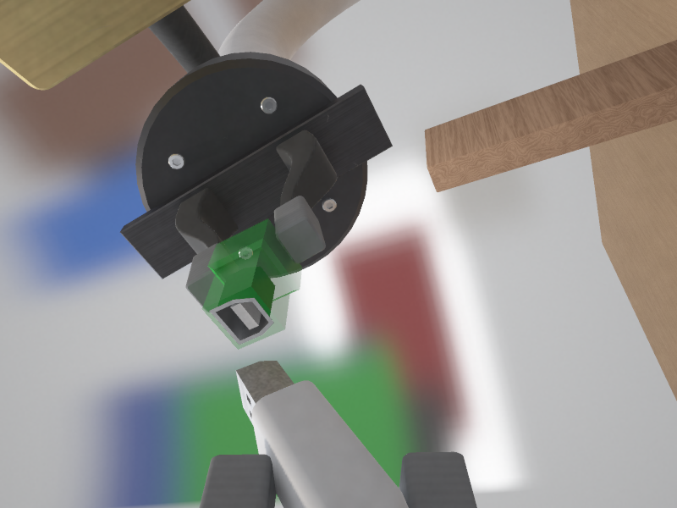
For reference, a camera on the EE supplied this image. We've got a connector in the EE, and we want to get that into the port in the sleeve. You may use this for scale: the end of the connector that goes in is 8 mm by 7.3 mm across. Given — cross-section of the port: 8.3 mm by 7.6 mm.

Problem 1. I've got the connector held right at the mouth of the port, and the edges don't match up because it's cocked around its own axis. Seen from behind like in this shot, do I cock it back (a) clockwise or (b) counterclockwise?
b
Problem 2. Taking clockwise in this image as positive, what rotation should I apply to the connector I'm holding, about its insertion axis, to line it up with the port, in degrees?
-26.2°
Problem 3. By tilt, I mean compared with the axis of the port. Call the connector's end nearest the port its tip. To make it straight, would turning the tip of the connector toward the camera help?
Yes
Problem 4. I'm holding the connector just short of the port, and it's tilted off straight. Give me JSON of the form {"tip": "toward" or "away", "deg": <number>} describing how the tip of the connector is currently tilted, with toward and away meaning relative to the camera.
{"tip": "away", "deg": 17.0}
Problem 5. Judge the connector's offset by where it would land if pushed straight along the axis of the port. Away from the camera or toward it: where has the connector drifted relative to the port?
Away from it
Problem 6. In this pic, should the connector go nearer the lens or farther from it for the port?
Nearer
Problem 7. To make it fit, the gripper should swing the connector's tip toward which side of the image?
Right
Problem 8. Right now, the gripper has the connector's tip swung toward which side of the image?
Left
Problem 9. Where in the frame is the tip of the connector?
(259, 380)
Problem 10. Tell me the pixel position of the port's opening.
(244, 319)
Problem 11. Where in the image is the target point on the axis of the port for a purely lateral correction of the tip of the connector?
(232, 365)
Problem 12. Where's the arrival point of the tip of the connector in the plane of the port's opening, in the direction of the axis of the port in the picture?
(267, 333)
